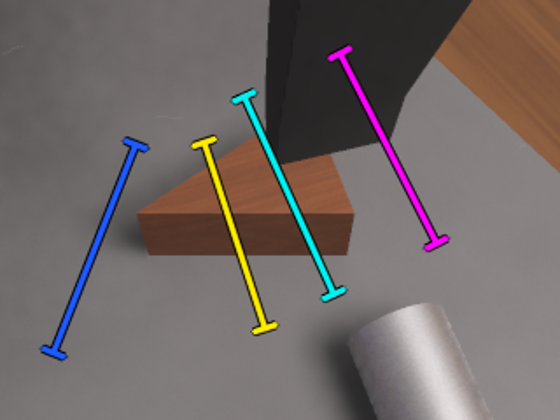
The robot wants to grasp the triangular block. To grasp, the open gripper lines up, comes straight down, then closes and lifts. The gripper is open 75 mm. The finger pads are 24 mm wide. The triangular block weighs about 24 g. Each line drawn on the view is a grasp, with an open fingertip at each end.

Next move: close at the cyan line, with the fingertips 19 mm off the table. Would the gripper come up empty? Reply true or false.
false
